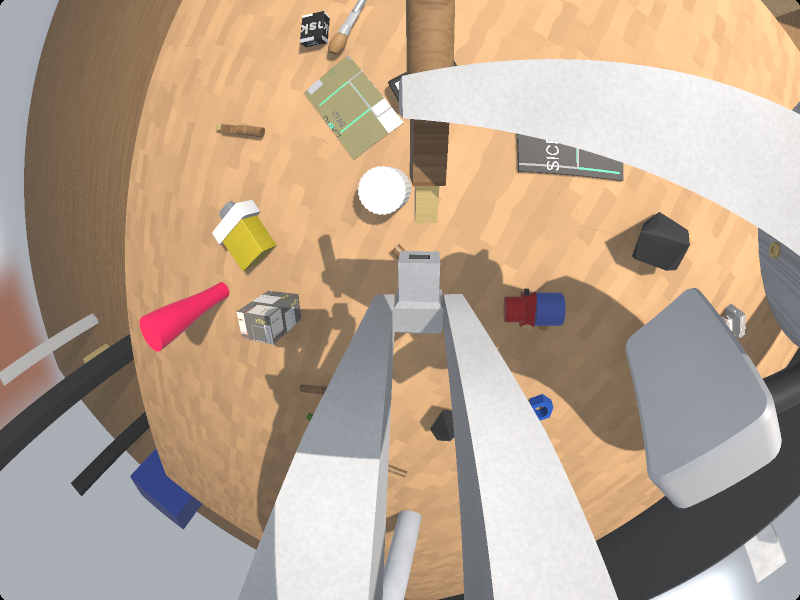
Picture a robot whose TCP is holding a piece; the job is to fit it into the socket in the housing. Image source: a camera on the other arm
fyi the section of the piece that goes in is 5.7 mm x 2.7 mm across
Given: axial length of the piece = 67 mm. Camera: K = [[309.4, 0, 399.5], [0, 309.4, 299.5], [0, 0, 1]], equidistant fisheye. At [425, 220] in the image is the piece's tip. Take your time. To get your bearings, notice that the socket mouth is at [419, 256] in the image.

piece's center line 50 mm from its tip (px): [430, 21]
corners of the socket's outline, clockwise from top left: [409, 254], [430, 255], [430, 259], [408, 258]
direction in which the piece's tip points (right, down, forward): [0.01, 0.74, 0.68]
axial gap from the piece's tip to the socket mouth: 11.4 mm
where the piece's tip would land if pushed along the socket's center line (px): [425, 260]
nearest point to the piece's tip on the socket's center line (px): [419, 218]

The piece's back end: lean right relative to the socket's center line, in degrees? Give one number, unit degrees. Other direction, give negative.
1

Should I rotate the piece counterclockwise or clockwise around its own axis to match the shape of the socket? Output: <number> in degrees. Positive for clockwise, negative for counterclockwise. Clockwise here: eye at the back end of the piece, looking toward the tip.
9

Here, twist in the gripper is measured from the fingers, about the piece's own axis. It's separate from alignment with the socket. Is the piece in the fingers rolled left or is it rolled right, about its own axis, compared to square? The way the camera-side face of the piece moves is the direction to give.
right

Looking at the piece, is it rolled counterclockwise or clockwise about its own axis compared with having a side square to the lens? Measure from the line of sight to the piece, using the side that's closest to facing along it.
counterclockwise

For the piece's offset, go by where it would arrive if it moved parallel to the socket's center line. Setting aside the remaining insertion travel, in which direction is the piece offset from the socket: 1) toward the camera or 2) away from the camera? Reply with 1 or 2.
1

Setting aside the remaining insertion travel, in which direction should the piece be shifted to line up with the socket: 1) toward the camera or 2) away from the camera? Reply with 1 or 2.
2

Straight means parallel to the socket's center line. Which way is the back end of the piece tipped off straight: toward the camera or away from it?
The back end is tipped toward the camera.

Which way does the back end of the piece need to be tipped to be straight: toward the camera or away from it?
The back end needs to be tipped away from the camera.

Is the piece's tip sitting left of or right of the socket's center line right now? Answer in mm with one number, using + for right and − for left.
1.6

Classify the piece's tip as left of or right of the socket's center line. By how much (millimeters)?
right, 1.6 mm
